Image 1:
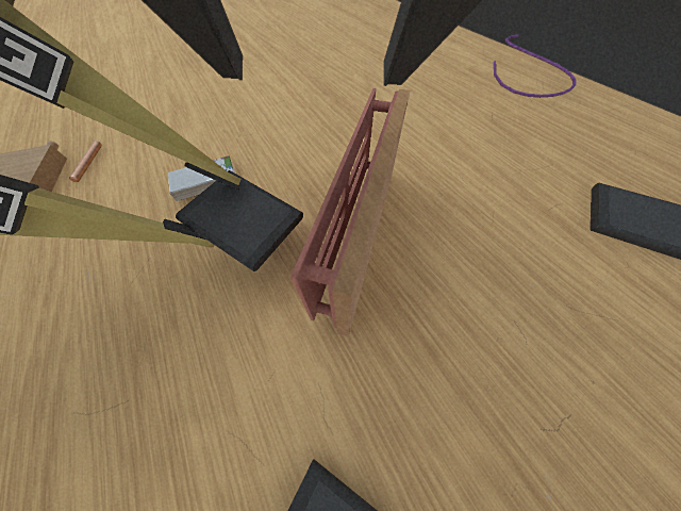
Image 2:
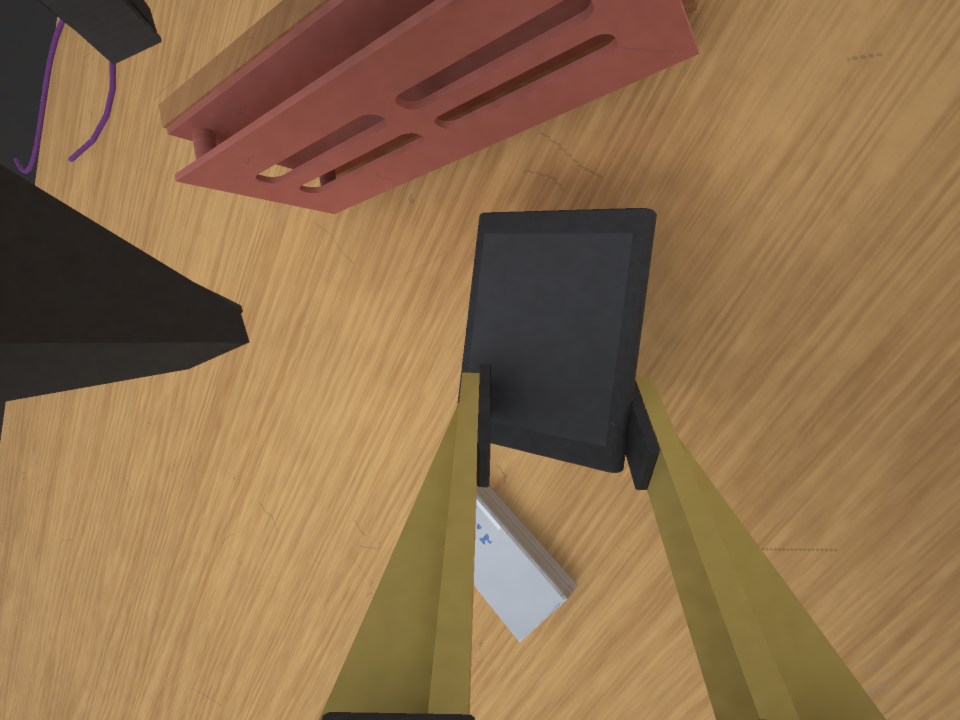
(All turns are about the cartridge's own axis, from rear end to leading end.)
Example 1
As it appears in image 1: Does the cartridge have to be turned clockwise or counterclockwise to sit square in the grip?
Counterclockwise

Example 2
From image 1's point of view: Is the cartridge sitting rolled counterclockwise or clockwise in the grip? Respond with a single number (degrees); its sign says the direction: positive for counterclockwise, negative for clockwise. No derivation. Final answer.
-31
